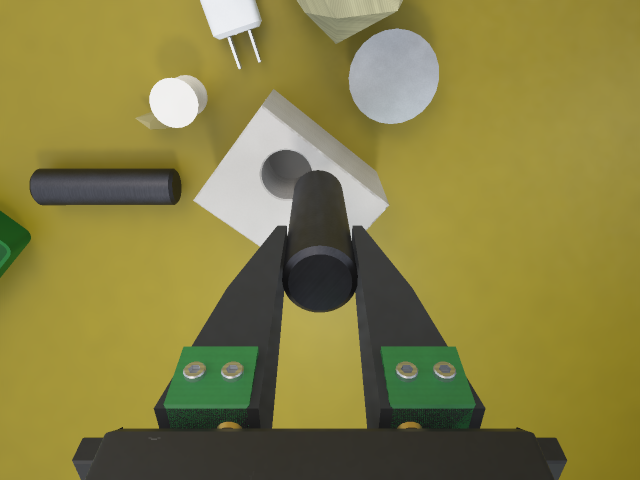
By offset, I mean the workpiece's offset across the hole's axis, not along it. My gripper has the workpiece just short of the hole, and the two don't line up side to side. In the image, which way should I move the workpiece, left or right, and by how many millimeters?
Left, 17.0 mm
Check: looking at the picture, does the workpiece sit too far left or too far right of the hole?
Too far right
